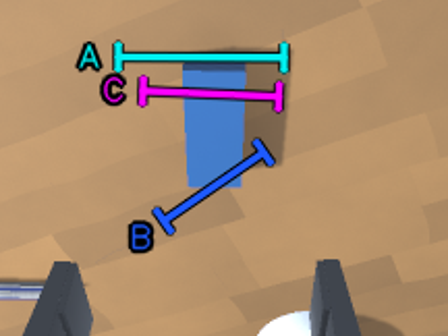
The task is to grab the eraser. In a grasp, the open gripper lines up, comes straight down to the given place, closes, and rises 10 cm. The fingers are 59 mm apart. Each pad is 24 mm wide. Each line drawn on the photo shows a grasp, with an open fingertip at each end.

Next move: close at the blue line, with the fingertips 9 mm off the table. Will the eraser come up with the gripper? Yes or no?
No
